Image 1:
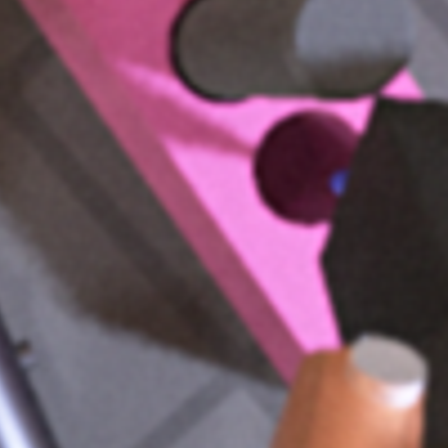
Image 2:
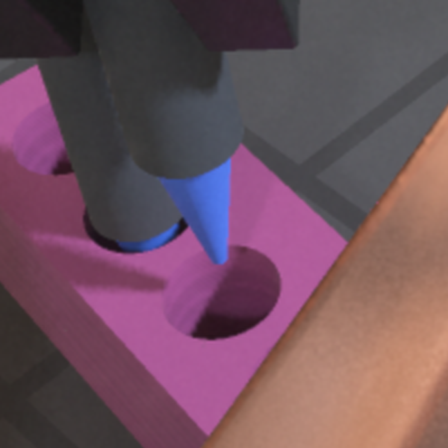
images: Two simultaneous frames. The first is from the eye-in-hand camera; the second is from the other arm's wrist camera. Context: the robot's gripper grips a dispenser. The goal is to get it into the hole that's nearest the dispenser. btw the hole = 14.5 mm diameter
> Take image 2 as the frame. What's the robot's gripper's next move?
It's lined up and straight, so push it straight in.
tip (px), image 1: [340, 181]
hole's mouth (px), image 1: [310, 168]
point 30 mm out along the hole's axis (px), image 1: [407, 185]
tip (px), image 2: [219, 258]
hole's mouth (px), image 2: [221, 291]
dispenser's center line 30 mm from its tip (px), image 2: [170, 78]
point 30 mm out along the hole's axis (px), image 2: [174, 120]
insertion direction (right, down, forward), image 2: [0.03, 0.72, 0.69]
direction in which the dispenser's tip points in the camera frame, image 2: [0.03, 0.72, 0.69]
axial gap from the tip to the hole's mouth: 7.5 mm
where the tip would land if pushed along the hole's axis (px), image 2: [229, 297]
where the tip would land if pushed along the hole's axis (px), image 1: [318, 177]
